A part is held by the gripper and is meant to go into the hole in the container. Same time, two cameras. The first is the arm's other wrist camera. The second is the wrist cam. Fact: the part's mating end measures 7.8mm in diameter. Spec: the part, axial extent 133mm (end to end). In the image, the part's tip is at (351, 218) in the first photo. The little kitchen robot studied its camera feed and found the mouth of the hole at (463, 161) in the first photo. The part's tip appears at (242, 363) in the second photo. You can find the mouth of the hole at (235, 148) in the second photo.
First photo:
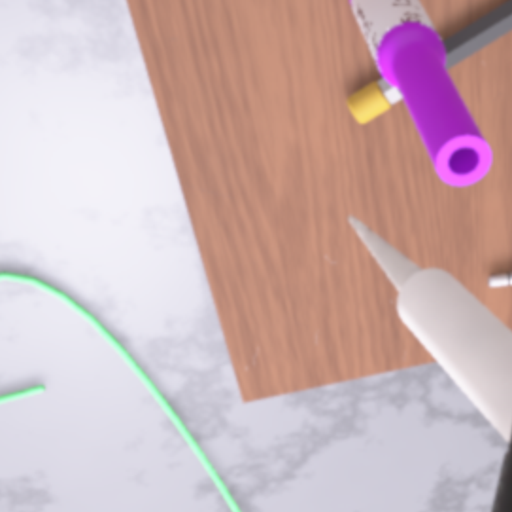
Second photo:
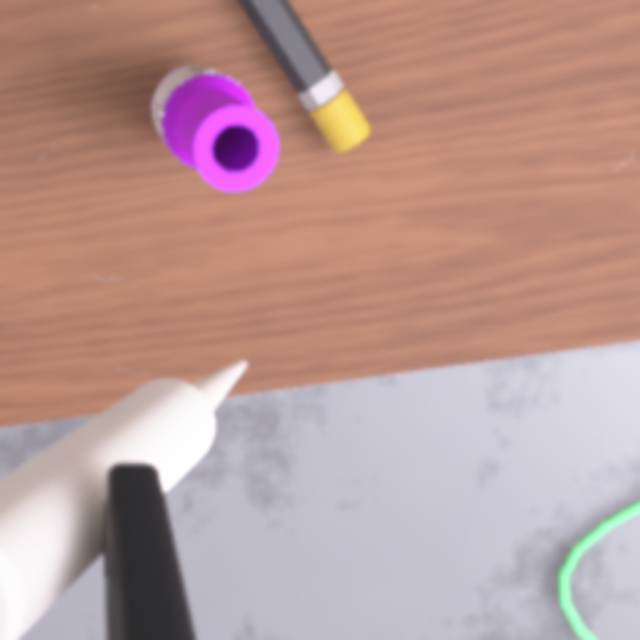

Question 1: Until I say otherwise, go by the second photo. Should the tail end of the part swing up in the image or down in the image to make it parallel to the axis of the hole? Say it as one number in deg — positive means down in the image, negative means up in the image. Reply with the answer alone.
+5
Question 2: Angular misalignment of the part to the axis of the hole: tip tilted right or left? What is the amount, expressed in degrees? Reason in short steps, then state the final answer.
Tip at (242, 363)
50 mm back along its center line: (176, 417)
If it were straight, that would be at (280, 453)
The difference has a component of 103.8 px left
At about 6.83 px/mm, that's 103.8 / 6.83 = 15.2 mm
Its tail end leans asin(15.2 / 50) = 18° that way, so its tip points right
=> Right, 18°
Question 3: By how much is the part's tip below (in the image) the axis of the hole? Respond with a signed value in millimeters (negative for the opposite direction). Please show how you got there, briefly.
Tip at (242, 363), hole at (235, 148)
Gap along the axis ≈ 24.9 mm
Pushed straight in, it lands at (228, 331)
Its miss has a component of 182.9 px down in the image
Scale that way ≈ 5.05 px/mm
Offset = 182.9 / 5.05 = 36.2 mm
=> +36.2
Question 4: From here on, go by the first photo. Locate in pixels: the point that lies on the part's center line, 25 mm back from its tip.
(382, 251)
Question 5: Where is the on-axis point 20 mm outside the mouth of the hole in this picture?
(484, 201)
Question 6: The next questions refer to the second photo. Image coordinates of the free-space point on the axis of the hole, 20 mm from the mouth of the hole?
(247, 160)
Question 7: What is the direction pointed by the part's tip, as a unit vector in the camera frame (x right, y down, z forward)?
[0.35, -0.20, 0.92]
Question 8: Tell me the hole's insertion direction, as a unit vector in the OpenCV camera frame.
[0.05, -0.31, 0.95]
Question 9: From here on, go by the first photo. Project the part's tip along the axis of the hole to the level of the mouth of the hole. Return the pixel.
(332, 163)
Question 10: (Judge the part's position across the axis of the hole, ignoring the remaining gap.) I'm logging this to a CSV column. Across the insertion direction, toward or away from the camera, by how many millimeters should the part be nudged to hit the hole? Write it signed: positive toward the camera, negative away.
-14.7
